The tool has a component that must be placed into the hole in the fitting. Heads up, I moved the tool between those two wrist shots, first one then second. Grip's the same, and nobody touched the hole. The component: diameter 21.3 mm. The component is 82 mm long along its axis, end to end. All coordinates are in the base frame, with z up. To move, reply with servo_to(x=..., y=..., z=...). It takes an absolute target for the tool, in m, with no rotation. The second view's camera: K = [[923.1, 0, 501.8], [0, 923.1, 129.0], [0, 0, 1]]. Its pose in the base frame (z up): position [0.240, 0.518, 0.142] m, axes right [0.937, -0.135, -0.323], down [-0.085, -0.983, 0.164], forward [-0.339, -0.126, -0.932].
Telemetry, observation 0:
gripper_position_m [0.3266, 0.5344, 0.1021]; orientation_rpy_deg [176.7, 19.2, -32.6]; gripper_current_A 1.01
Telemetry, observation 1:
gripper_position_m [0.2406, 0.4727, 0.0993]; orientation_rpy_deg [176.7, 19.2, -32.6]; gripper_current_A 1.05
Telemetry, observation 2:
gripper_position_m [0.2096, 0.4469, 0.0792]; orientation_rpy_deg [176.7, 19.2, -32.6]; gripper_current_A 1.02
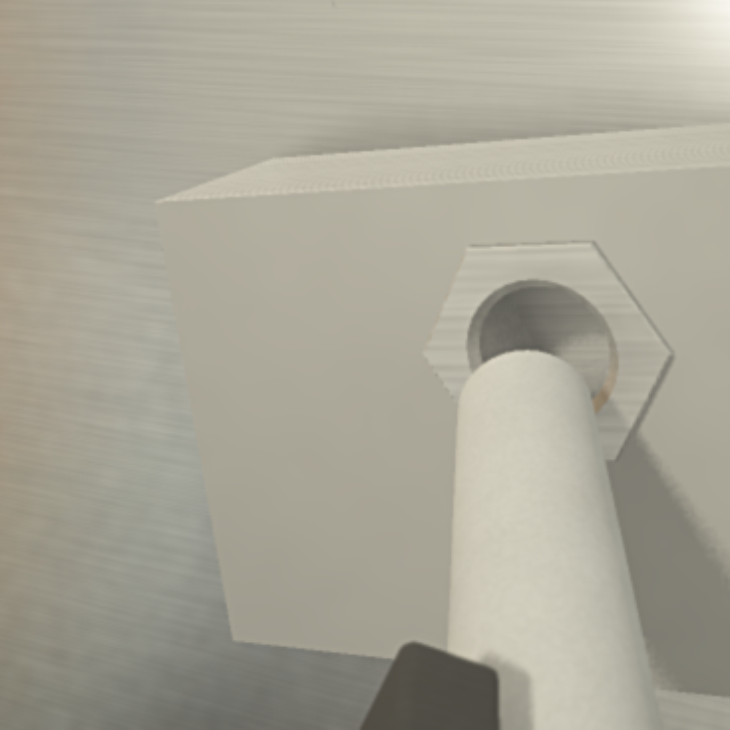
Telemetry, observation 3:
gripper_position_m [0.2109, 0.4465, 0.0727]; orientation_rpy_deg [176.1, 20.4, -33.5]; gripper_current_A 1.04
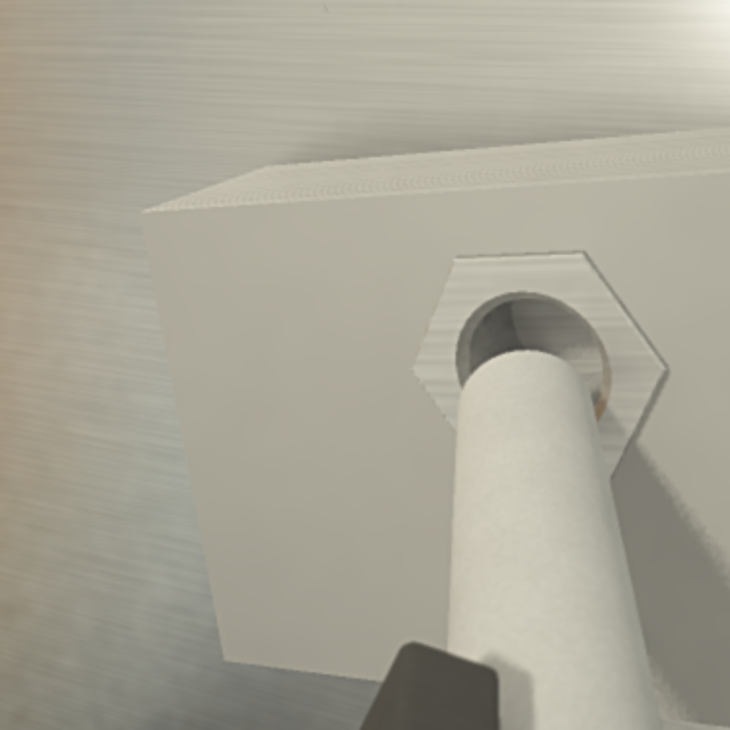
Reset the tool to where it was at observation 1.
servo_to(x=0.2406, y=0.4727, z=0.0993)
